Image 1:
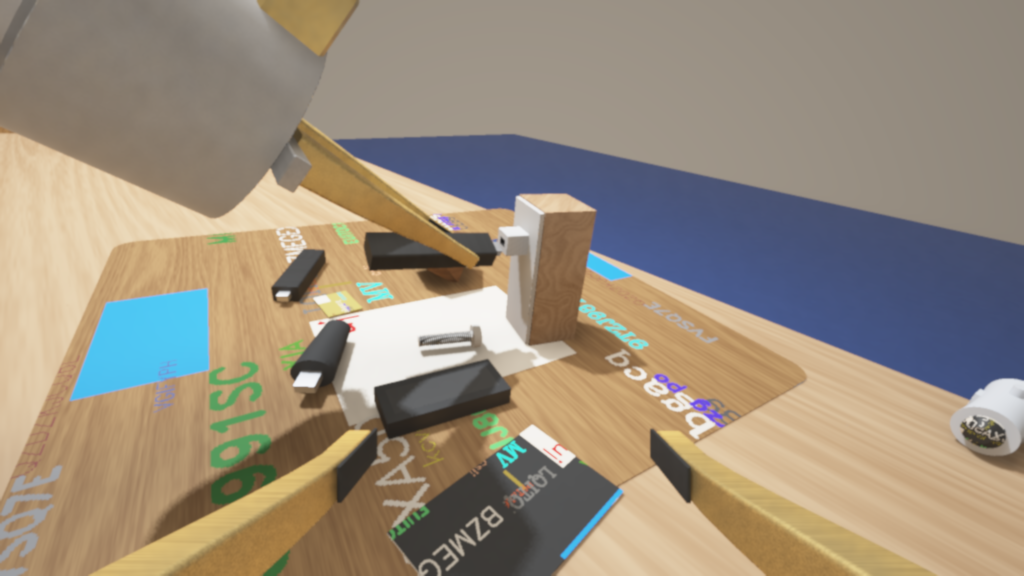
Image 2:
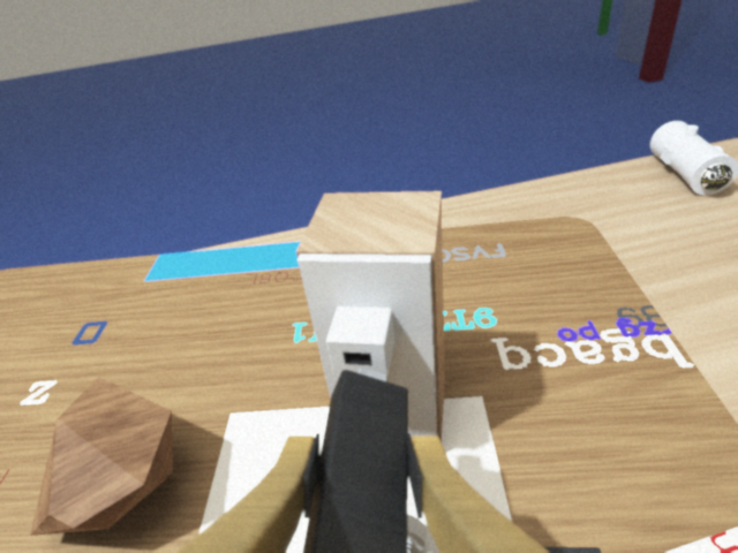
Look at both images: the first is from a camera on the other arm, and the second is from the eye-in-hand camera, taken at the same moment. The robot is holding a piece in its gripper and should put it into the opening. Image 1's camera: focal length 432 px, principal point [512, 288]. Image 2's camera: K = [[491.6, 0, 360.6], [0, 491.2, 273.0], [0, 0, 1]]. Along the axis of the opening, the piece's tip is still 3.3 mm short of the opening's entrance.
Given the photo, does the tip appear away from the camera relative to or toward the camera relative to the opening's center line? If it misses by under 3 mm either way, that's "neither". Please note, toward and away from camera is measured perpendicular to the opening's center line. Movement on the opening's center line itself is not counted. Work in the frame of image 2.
neither
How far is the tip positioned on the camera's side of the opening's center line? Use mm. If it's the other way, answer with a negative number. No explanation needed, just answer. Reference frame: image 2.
-2.0
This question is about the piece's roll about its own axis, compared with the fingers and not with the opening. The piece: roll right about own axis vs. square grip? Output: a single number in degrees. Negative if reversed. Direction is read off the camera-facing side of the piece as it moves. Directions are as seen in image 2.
19
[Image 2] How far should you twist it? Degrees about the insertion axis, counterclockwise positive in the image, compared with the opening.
+24
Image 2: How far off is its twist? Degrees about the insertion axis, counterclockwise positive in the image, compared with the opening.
-24
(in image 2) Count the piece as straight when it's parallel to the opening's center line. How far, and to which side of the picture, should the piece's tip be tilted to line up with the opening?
4° to the right
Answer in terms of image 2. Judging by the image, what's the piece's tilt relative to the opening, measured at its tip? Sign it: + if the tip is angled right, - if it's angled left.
-4°
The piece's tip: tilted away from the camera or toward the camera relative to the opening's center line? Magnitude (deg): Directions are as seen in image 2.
Away, 7°
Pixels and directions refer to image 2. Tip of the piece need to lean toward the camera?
Yes
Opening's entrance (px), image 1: [502, 241]
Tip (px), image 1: [499, 249]
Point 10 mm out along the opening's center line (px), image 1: [487, 242]
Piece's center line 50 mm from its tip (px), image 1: [421, 250]
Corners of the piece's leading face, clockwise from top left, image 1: [498, 242], [502, 250], [500, 256], [496, 247]
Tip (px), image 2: [370, 376]
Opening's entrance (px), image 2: [357, 358]
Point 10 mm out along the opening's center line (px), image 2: [350, 386]
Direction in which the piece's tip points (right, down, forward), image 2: [0.09, -0.53, 0.84]
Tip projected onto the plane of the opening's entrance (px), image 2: [372, 367]
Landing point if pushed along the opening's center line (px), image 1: [504, 248]
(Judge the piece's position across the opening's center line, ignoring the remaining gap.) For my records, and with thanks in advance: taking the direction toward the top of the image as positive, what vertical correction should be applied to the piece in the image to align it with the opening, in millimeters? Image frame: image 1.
+4.4 mm
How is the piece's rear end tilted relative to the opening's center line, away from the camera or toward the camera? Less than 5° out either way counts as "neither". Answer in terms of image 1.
Toward
